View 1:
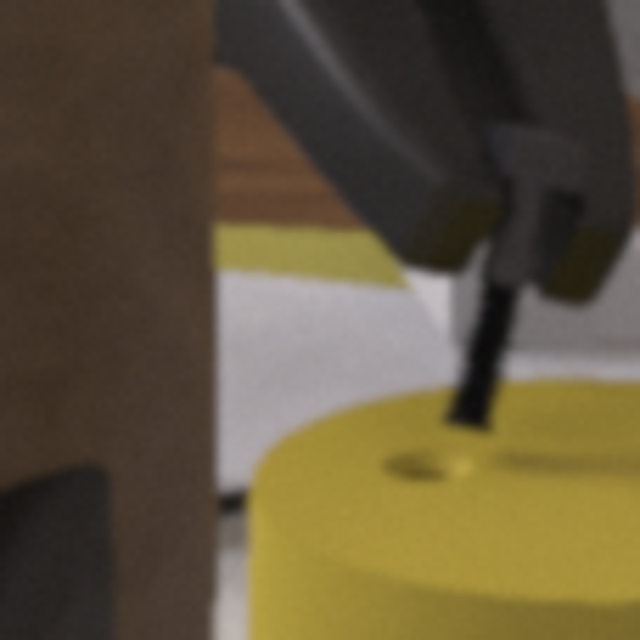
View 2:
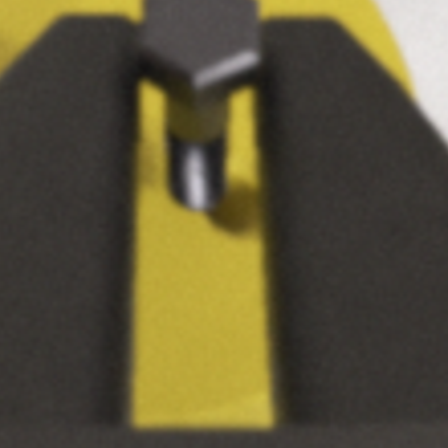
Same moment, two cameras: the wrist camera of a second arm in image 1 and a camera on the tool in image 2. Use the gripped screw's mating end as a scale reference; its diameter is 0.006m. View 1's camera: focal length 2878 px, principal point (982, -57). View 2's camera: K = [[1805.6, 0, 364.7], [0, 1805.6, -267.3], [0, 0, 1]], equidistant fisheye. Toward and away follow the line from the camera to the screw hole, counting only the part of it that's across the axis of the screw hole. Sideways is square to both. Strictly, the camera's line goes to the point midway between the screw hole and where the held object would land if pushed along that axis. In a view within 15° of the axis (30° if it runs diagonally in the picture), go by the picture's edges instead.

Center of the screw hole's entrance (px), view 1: (426, 466)
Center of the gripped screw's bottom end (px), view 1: (466, 428)
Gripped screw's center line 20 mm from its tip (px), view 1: (514, 241)
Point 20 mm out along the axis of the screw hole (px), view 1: (433, 278)
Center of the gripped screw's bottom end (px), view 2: (196, 183)
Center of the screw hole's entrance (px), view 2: (235, 196)
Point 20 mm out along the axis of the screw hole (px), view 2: (309, 87)
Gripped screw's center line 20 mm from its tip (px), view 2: (197, 89)
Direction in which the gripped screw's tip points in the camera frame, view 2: [-0.09, 0.61, 0.79]
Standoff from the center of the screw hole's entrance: 3.0 mm
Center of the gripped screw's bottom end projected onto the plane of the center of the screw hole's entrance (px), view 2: (186, 199)
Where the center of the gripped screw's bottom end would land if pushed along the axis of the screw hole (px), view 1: (465, 456)

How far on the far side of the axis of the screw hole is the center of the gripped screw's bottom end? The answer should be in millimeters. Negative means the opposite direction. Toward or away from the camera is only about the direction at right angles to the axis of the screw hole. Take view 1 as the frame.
3.1

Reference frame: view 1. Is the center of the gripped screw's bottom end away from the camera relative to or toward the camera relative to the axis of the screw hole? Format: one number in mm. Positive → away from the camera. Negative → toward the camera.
3.1

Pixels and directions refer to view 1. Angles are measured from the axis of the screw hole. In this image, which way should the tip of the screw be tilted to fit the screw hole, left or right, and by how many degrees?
Right, 12 degrees

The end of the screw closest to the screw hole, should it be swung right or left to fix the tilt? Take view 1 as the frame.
It should be swung right.

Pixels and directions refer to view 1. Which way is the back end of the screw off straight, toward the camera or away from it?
Away from the camera, by 14°.

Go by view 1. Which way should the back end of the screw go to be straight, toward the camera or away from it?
Toward the camera, by 14°.
